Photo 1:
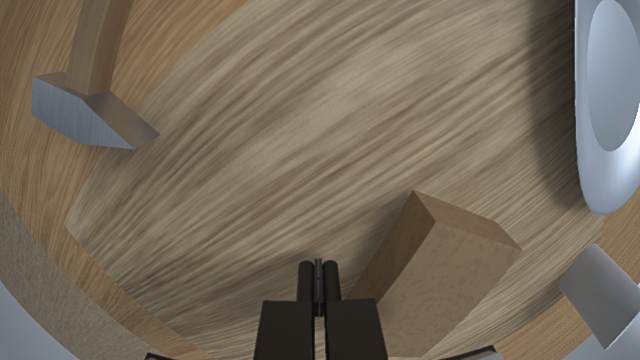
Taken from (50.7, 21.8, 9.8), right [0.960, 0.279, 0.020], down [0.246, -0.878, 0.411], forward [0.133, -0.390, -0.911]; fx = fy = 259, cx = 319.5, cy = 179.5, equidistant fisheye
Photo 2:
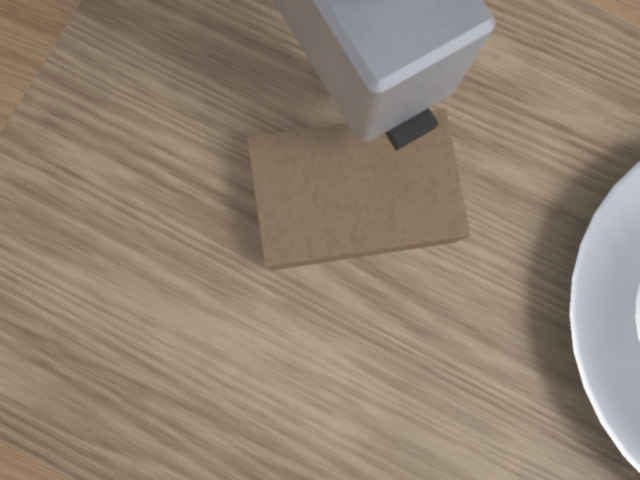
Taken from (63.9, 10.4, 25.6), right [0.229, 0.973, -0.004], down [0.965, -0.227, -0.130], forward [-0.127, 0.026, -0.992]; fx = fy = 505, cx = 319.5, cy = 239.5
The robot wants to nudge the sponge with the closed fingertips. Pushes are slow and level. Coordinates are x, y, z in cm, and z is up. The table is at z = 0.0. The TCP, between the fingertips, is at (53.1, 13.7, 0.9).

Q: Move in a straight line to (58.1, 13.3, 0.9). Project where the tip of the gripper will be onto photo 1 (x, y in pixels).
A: (407, 285)

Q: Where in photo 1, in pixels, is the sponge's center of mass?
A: (421, 292)

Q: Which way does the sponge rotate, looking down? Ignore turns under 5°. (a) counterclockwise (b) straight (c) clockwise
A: b
